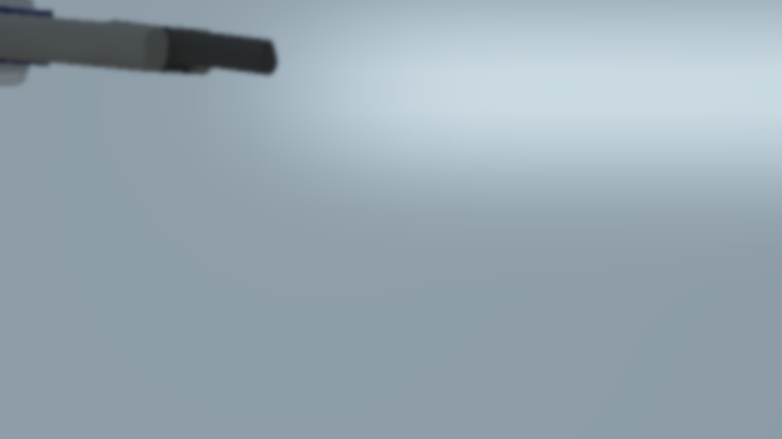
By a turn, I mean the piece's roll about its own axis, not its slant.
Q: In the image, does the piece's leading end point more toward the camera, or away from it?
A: Toward
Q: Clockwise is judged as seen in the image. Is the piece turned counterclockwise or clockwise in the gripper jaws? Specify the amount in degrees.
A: Counterclockwise, 29.2°
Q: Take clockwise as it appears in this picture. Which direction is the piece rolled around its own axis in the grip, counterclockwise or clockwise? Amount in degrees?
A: Counterclockwise, 29.2°
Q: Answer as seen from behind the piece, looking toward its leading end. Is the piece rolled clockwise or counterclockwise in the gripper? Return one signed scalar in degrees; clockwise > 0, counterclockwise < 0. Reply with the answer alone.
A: 29.2
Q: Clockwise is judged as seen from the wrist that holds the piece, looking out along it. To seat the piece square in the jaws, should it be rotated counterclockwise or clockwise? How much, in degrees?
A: Counterclockwise, 29.2°
